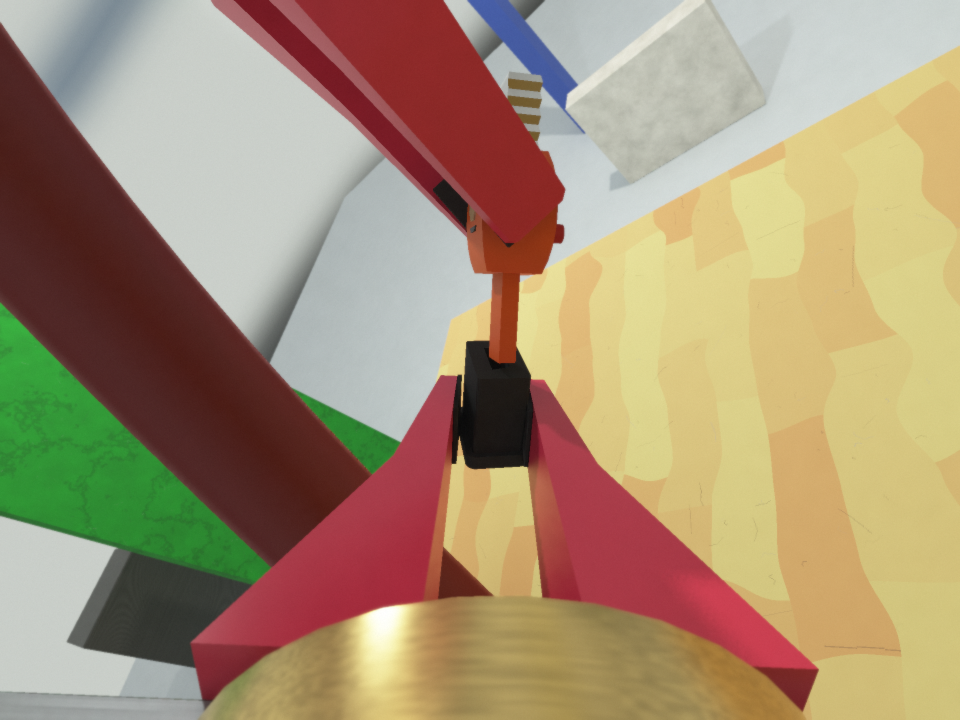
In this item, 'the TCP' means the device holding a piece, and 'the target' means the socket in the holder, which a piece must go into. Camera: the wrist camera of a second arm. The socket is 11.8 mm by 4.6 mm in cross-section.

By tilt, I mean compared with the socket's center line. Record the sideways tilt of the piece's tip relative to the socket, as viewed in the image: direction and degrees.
Right, 3°

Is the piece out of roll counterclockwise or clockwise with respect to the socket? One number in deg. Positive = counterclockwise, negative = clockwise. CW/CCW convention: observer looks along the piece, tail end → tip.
0

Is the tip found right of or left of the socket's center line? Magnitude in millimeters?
1.3 mm right

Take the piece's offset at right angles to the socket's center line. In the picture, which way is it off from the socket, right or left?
right

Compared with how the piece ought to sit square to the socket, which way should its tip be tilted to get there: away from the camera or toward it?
Away from the camera

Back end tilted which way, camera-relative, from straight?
Away from the camera.

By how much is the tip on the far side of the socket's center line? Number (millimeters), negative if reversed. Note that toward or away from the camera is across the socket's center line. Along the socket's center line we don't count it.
-4.6

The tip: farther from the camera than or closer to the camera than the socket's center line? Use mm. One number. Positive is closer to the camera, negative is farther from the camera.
+4.6
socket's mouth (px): [496, 358]
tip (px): [502, 360]
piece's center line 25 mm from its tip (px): [507, 254]
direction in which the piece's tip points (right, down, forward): [-0.04, 0.99, 0.13]
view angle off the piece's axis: 83°
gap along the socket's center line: 1.9 mm
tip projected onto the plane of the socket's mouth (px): [501, 367]
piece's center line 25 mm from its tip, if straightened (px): [511, 258]
